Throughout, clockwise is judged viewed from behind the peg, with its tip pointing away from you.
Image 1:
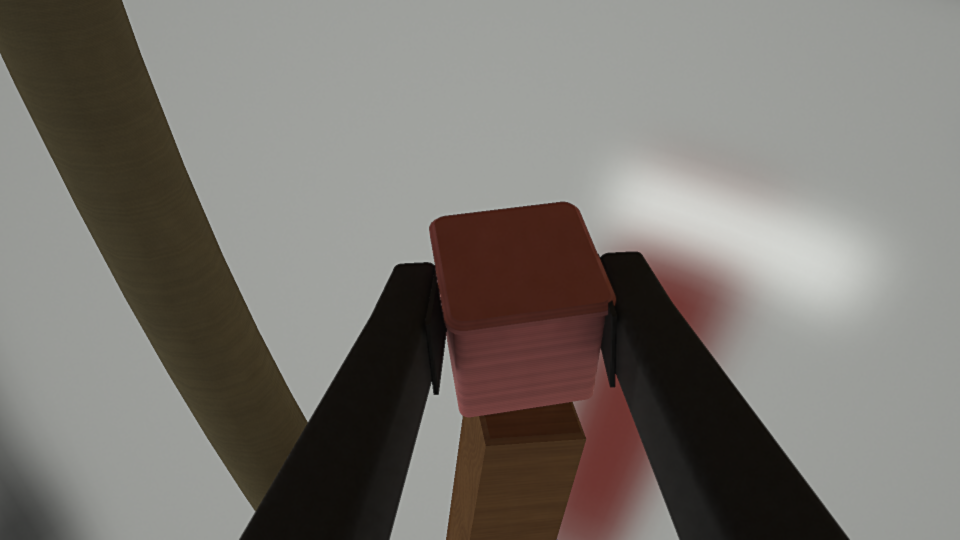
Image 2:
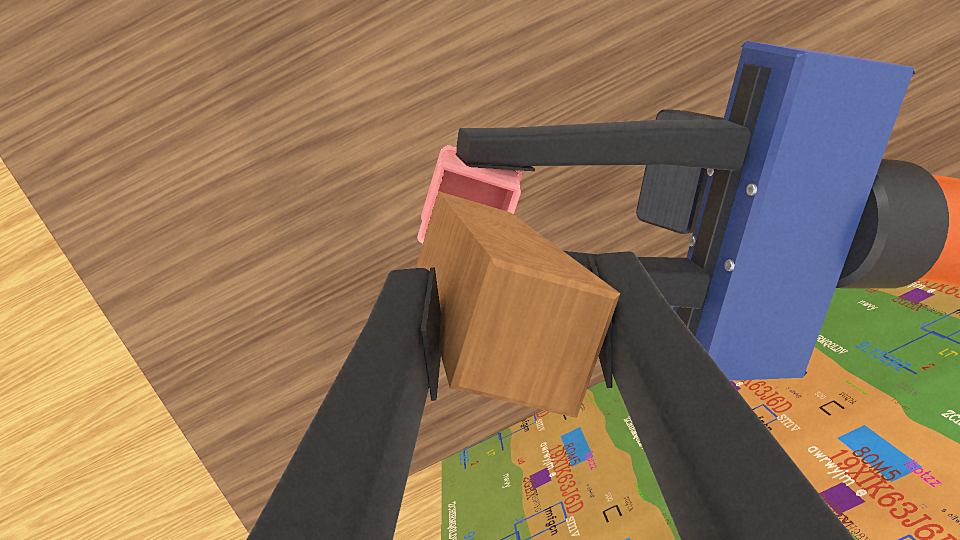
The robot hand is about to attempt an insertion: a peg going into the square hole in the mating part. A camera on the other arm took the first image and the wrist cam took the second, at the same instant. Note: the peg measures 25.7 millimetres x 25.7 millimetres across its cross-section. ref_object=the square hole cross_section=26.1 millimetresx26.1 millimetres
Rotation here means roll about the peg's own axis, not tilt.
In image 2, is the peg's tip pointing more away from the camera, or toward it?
away
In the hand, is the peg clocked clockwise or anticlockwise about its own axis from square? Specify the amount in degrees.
clockwise, 22°
